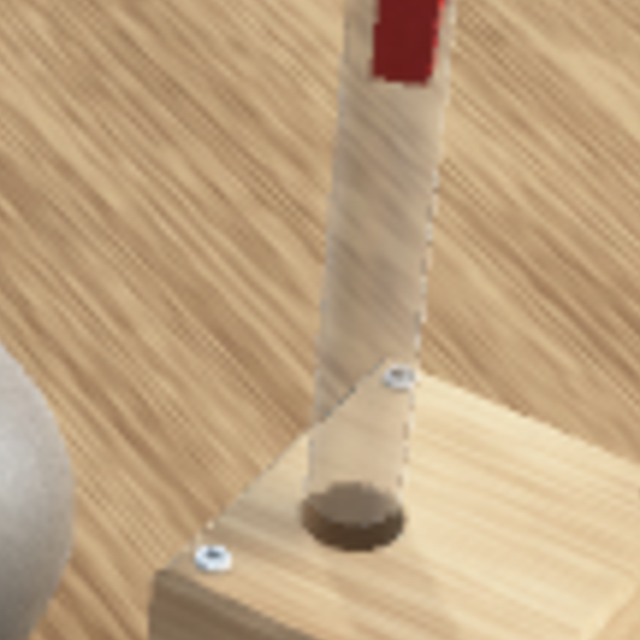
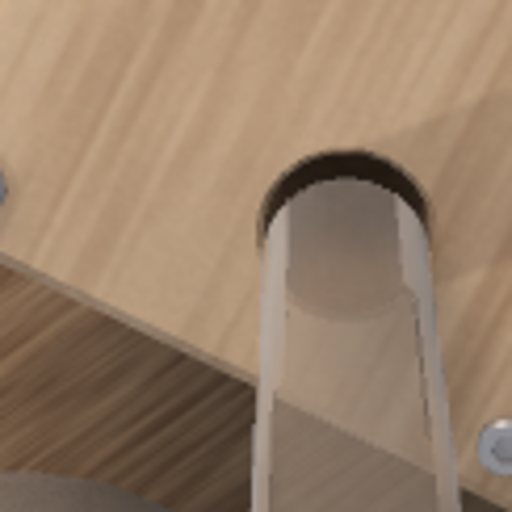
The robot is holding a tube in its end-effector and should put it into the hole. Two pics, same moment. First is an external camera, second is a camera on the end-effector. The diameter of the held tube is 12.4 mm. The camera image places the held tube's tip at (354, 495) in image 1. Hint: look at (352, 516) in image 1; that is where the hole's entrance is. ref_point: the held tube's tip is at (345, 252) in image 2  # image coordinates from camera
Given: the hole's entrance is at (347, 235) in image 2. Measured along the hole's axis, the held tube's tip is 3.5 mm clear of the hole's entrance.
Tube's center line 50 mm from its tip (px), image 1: (383, 188)

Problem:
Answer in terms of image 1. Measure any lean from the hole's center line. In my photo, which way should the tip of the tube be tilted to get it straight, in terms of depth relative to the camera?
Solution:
Toward the camera

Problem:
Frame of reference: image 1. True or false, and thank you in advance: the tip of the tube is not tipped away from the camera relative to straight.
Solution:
False
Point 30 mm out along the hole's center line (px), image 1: (372, 334)
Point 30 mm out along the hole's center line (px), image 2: (336, 390)
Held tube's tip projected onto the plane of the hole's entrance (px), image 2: (346, 237)
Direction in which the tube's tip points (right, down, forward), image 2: [0.04, -0.21, 0.98]
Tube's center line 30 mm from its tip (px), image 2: (352, 418)
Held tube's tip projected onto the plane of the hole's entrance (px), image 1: (351, 516)

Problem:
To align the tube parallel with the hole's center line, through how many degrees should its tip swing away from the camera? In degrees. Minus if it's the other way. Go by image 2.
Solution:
0

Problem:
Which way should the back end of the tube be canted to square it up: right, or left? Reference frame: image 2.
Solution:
It should be canted left.

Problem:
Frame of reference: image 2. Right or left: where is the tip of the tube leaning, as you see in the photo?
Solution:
left
